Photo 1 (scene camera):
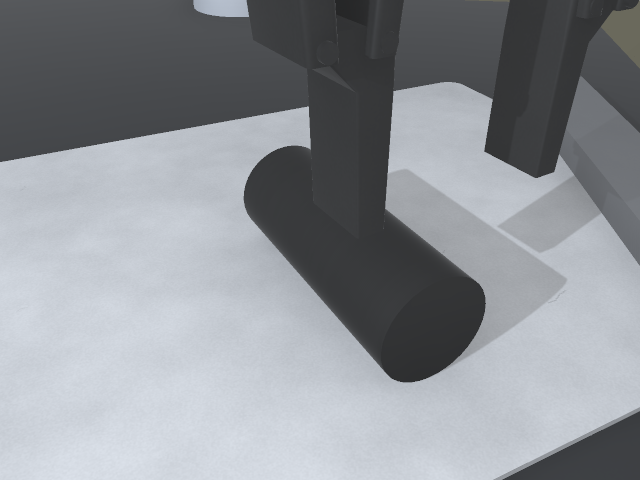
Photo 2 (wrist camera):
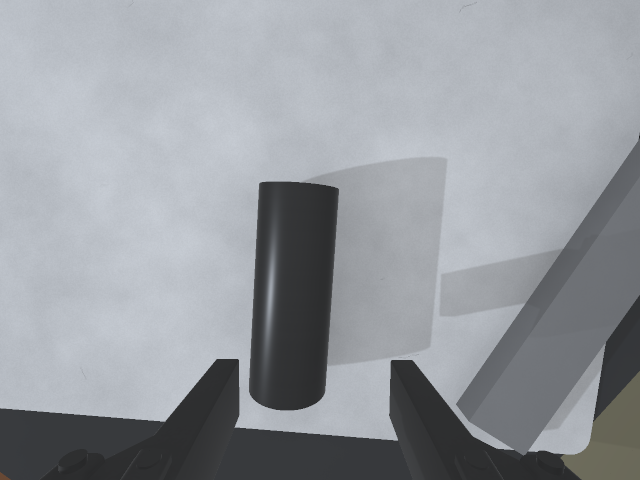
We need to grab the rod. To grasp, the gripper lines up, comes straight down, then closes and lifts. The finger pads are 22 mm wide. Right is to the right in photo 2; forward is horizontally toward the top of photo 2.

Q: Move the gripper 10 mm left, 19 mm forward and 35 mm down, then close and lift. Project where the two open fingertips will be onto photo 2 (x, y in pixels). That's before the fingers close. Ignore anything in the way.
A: (235, 309) and (351, 310)

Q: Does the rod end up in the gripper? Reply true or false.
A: true

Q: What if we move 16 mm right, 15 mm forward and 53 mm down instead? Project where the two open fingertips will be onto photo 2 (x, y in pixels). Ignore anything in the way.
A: (293, 305) and (395, 306)

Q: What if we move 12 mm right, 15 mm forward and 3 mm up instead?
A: (271, 352) and (426, 353)
